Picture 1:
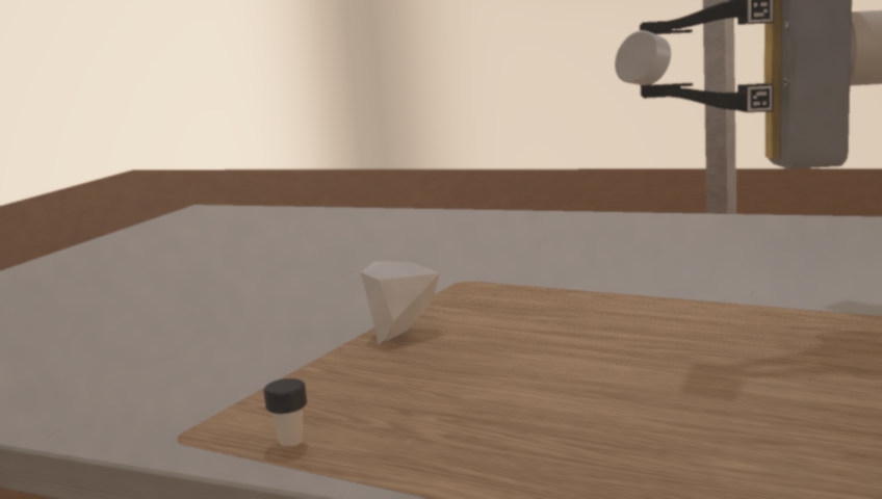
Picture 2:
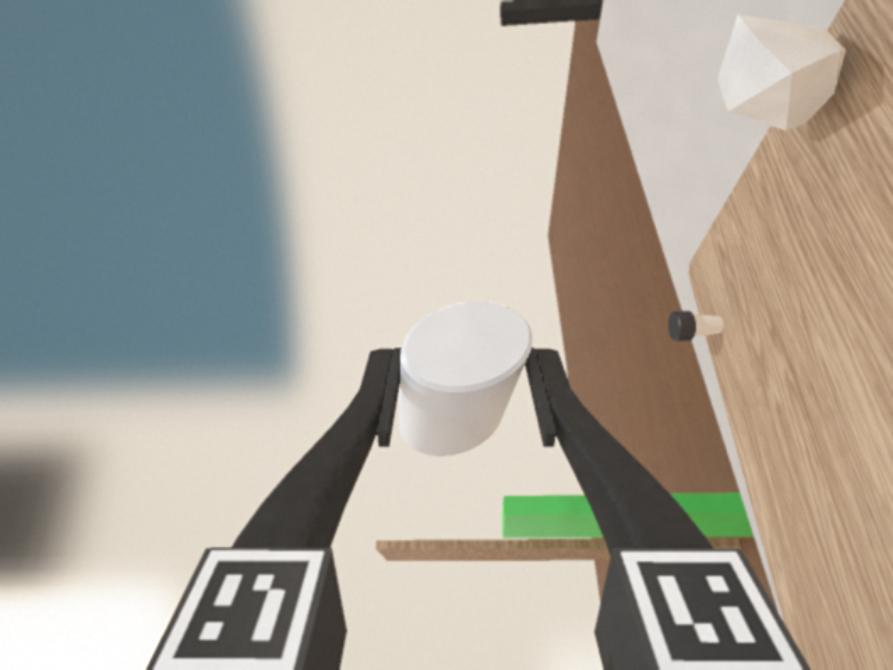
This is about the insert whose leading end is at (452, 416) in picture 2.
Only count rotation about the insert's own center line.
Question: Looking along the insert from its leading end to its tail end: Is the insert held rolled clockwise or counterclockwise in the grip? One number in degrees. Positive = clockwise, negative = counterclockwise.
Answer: 27
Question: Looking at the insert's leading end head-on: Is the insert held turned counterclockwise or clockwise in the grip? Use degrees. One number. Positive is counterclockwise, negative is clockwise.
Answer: -27
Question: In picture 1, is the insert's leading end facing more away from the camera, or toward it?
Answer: Toward
